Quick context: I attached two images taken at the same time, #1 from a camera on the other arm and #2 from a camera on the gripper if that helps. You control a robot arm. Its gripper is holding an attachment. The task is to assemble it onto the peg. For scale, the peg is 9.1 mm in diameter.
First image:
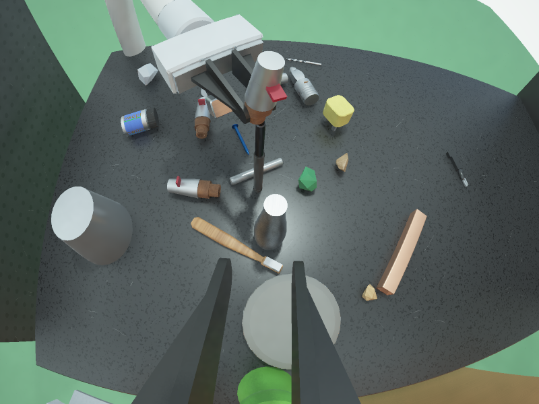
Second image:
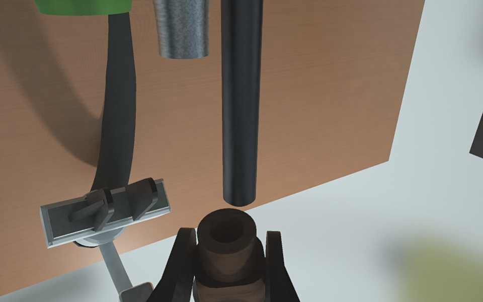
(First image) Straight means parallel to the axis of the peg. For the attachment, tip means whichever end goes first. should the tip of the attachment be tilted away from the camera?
no

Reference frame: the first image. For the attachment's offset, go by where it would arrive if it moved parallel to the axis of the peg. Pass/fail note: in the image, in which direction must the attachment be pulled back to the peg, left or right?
Right

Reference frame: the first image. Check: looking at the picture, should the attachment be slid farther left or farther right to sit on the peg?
Farther right

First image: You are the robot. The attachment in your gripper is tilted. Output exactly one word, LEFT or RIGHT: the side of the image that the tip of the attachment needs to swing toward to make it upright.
RIGHT
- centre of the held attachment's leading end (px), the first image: [255, 116]
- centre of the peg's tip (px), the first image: [260, 122]
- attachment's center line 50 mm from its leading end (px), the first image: [266, 79]
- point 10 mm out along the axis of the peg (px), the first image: [261, 115]
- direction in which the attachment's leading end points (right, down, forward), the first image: [-0.19, 0.26, 0.95]
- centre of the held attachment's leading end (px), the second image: [226, 228]
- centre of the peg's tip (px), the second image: [239, 199]
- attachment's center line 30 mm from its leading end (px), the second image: [232, 290]
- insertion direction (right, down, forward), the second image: [0.01, -0.89, -0.45]
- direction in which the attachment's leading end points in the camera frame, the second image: [-0.04, -0.81, -0.59]
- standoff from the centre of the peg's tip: 8 mm
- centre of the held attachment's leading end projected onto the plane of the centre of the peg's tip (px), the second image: [226, 204]
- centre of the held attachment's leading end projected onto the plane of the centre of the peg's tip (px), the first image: [255, 122]

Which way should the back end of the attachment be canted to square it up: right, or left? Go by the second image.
It should be canted left.

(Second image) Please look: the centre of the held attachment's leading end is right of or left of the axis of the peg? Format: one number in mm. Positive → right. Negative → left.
-4
